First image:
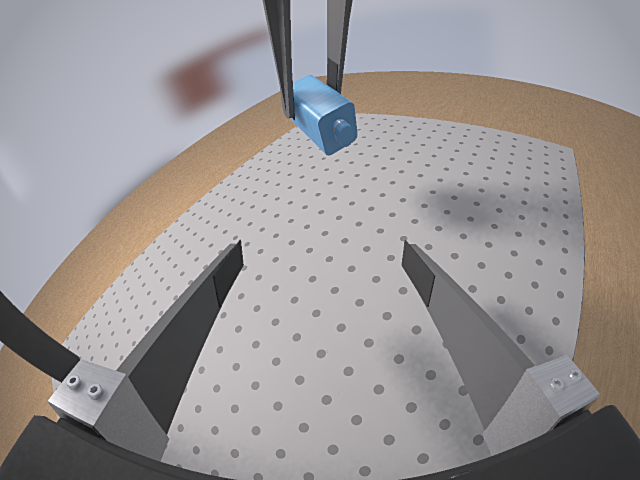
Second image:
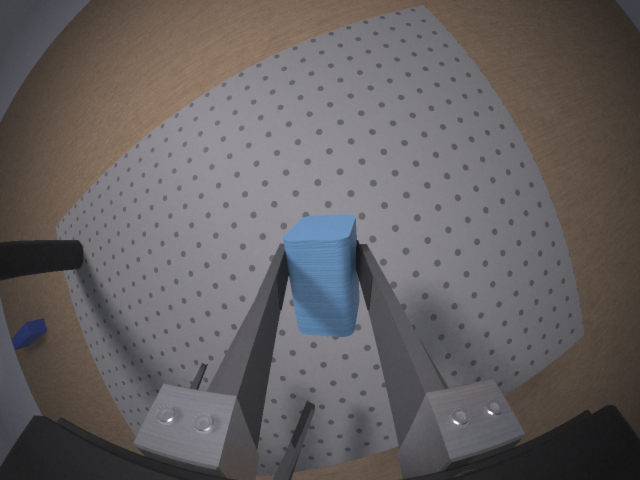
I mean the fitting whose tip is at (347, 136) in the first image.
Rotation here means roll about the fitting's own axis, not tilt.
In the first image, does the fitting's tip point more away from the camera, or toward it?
toward

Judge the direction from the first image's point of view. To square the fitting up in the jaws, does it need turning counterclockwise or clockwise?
clockwise

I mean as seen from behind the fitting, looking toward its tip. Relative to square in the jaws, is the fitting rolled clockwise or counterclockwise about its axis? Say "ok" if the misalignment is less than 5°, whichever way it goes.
clockwise

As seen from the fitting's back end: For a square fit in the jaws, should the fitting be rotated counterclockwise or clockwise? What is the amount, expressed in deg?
13° counterclockwise

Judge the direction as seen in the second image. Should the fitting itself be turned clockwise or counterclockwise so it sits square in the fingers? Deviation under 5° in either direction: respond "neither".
counterclockwise
